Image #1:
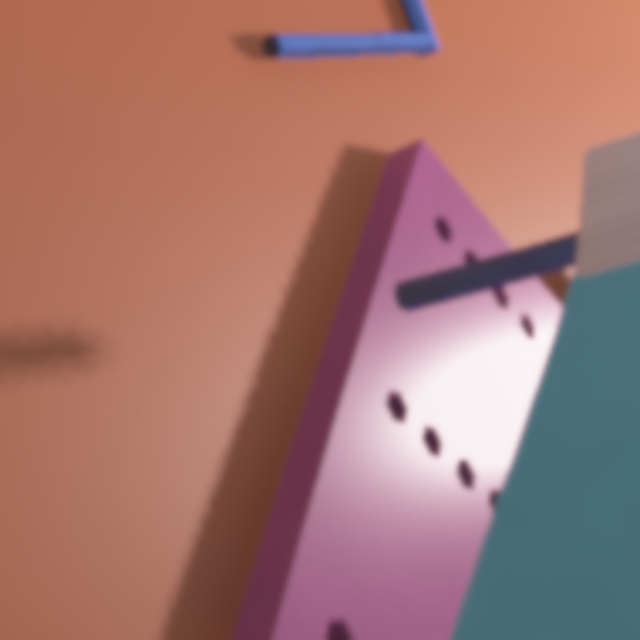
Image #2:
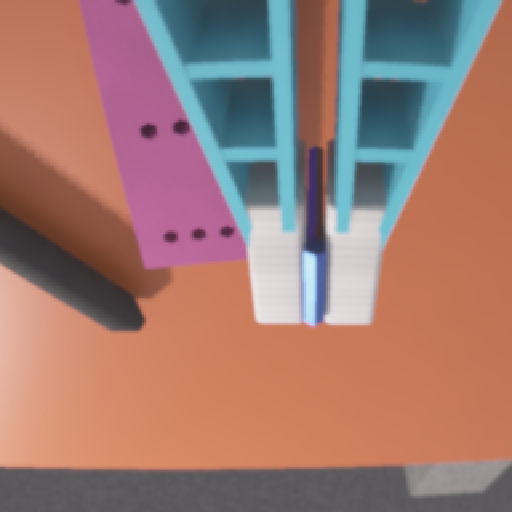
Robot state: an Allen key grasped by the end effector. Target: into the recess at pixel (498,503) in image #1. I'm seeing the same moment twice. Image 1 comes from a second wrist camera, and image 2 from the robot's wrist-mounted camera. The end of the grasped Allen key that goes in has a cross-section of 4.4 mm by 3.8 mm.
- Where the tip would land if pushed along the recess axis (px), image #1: x=331, y=321
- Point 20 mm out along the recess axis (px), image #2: x=141, y=175

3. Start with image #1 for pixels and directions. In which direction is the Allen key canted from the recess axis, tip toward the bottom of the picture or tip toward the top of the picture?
Up
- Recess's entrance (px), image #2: x=149, y=131
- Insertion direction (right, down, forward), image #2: [-0.10, -0.84, 0.54]
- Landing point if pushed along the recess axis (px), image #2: x=310, y=126
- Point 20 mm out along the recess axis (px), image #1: x=608, y=474

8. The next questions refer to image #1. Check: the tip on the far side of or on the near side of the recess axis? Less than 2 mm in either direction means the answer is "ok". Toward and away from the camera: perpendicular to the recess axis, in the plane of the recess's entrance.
Near side
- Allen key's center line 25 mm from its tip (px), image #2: x=315, y=218

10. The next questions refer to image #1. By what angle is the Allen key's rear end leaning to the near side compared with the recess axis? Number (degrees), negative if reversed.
-7

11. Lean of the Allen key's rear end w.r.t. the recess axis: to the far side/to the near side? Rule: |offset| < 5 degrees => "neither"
Far side
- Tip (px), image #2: x=316, y=151
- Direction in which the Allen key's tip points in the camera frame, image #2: [0.02, -0.86, 0.50]
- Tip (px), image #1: x=400, y=297
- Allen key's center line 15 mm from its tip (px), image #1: x=498, y=270

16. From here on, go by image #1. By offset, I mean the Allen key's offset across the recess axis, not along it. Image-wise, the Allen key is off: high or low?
High

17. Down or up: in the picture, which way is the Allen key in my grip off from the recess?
up
